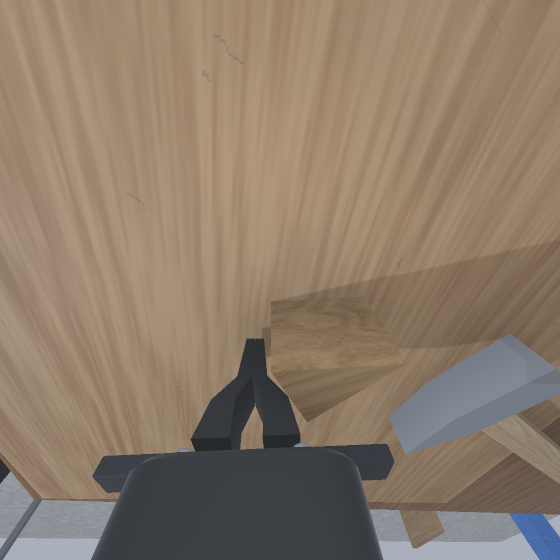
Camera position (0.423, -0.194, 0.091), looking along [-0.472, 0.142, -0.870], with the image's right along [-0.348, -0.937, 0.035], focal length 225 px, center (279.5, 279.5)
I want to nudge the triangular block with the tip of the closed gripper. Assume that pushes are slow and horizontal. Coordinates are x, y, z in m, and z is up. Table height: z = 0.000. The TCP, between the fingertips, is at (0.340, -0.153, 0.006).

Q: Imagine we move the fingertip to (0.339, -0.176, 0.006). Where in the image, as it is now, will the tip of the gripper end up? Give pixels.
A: (298, 342)

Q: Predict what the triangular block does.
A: It slides, and turns counterclockwise by about 20° (seen from above).

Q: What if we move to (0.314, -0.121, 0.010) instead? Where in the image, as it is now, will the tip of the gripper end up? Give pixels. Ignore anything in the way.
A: (223, 402)
